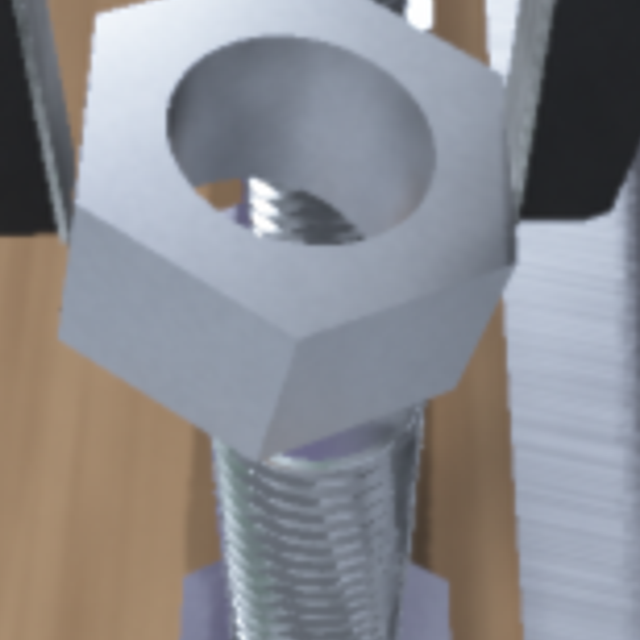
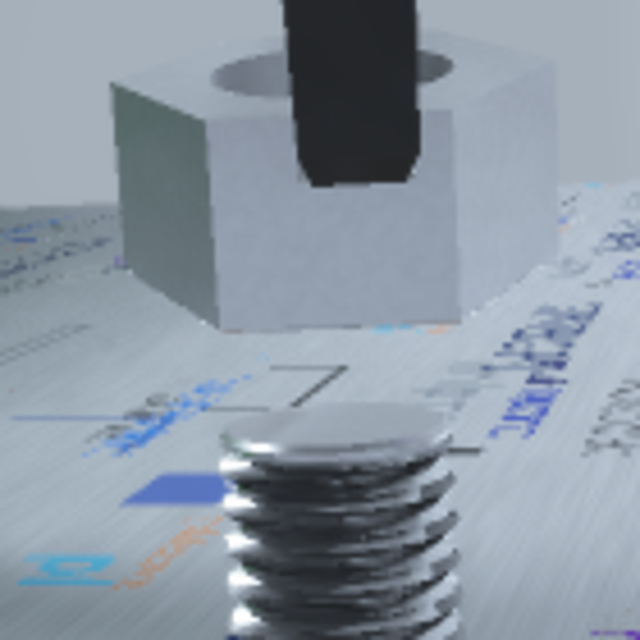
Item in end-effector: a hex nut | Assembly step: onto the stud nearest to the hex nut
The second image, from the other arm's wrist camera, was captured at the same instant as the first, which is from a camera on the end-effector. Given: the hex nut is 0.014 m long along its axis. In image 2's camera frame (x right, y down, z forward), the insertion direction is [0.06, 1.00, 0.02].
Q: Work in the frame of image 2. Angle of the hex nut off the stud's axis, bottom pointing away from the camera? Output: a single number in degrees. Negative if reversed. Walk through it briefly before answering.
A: If it were straight, the hex nut would be seen about 84° from end-on
It's seen about 72° from end-on
Its top leans 84 - 72 = 12° closer to the camera, so its bottom points farther from the camera
Answer: 12
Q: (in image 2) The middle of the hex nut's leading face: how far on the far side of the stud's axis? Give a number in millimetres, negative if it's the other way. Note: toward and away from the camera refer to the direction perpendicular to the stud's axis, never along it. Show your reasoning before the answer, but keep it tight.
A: Image 2: bottom at x=341, y=265, stud at x=334, y=422
Image 1: bottom at x=261, y=274, stud at x=315, y=372
Let g be the gap along the axis, d the offset away from image 2's camera, and s the offset to the right in image 2
s ≈ 1.1 mm
In image 2 it looks 10.5 mm out along the axis: 0.98 g + 0.19 d = 10.5
In image 1 it looks -3.6 mm across the axis (right is positive): -1.0 d - 0.02 s = -3.6
Solving: g = 10.0 mm, d = 3.6 mm
Answer: 3.6
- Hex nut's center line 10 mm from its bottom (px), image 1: x=290, y=175
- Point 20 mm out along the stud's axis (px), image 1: x=316, y=188
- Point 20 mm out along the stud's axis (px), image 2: x=314, y=122
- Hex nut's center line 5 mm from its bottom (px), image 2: x=337, y=195
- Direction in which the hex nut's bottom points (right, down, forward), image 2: [0.06, 0.97, 0.22]
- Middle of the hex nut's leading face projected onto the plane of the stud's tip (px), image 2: x=350, y=411
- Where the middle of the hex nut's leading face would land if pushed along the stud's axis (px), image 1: x=265, y=359
